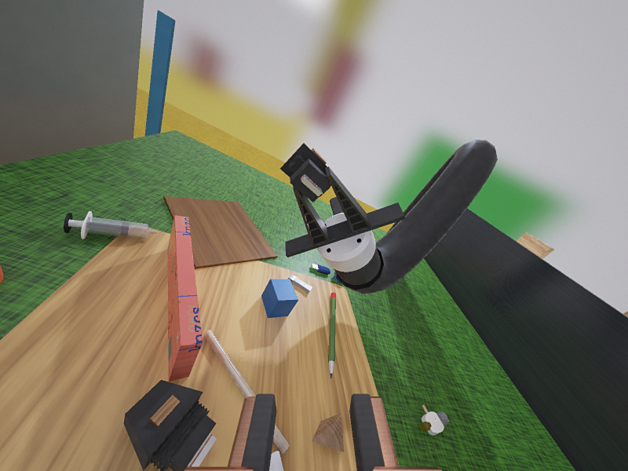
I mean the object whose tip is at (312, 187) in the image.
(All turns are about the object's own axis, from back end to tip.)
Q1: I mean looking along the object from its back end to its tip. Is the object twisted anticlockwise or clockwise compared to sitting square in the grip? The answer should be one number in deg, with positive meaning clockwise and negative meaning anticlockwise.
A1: 21
